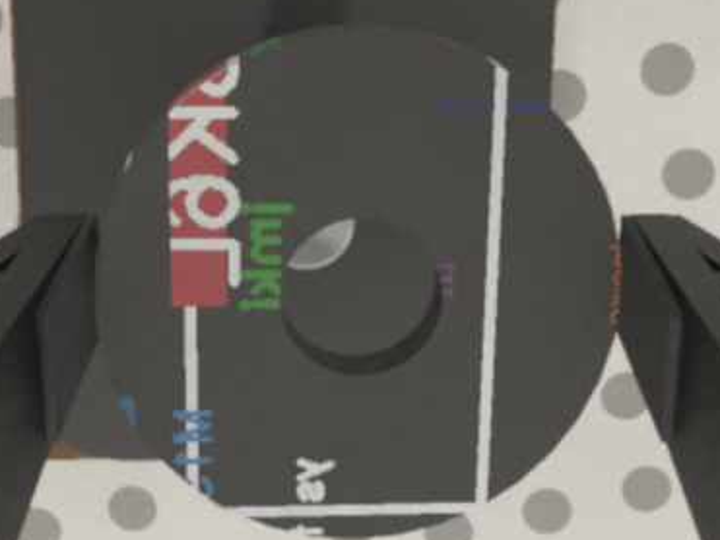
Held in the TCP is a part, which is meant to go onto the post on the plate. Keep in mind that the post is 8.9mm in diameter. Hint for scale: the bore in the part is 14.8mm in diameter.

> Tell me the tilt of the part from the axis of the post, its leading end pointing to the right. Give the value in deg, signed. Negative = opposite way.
+1

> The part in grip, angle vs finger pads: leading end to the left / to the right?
Left

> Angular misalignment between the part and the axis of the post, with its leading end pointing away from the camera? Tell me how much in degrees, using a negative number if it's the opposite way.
-1

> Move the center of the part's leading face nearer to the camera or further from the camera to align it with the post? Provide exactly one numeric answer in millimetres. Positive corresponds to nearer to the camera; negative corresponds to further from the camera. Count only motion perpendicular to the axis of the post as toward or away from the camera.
+6.2

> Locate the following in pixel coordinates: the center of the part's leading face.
(356, 280)

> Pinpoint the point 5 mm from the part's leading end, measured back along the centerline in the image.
(361, 296)

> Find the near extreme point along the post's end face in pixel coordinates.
(294, 186)

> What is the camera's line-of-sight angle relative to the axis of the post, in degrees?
14

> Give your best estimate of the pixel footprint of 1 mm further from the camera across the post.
10.4

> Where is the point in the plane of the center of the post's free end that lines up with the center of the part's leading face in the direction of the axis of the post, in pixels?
(354, 275)

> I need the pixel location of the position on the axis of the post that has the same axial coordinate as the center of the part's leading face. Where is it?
(308, 229)

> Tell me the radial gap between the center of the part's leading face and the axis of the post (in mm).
6.7
